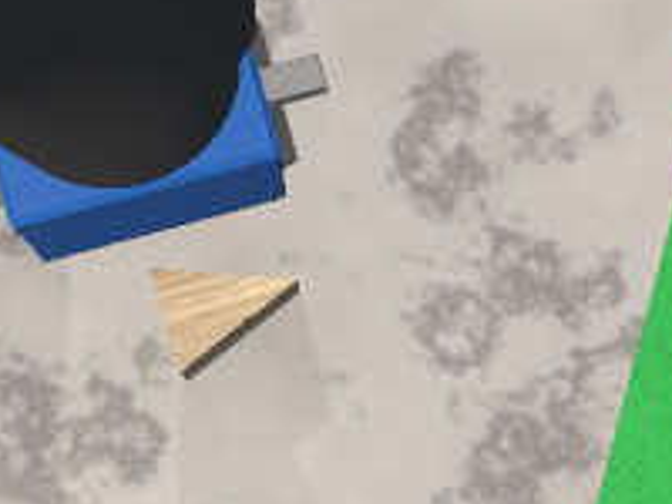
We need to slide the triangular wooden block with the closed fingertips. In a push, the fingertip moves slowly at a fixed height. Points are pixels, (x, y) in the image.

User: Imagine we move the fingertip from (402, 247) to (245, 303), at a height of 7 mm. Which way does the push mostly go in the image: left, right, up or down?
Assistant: left

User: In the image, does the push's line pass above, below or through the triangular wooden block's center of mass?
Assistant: Through it

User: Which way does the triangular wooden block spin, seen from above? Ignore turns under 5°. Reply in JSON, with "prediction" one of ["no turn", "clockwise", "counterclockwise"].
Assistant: {"prediction": "no turn"}
